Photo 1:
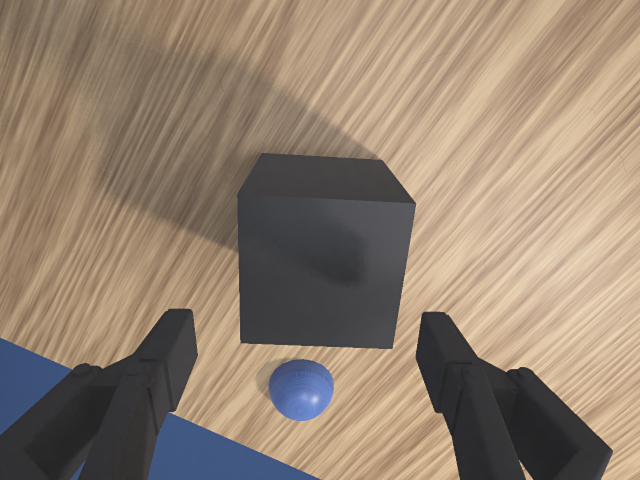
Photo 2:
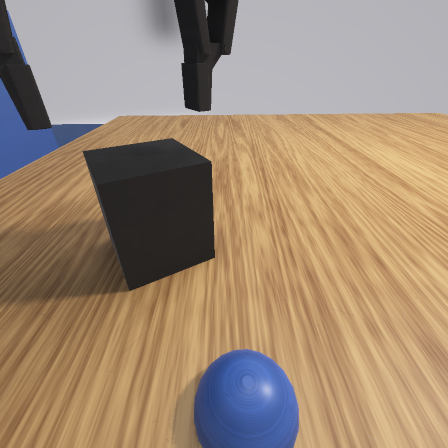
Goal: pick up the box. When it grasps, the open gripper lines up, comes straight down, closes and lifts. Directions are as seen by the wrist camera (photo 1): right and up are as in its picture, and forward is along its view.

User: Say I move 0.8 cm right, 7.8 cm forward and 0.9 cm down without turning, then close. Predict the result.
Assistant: A finger catches its edge, and pushes it aside.

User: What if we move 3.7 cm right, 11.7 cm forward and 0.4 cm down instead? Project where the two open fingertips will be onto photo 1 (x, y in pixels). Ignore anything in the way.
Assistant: (304, 299) and (429, 300)

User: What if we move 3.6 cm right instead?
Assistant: (291, 333) and (512, 336)
